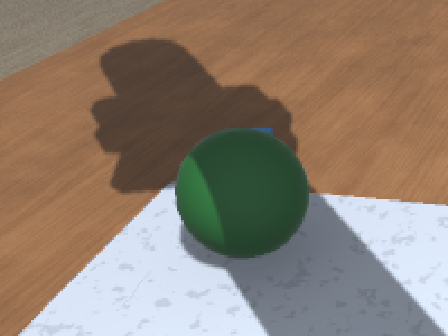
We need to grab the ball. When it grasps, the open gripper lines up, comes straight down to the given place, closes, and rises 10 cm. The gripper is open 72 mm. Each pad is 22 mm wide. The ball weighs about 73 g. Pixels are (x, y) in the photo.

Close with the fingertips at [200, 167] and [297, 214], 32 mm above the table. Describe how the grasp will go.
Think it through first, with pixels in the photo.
Way in: clear.
The fingers overlap it by 29 mm from their tips.
Width at the pads: 60 mm
Once gripped, the pads press on it about 10° from head-on.
Weight: about 73 g
Center of mass: [243, 193], 2 mm horizontally from the middle of where it's gripped
The pads can hold that.
Answer: It's held firmly, and lifts cleanly.
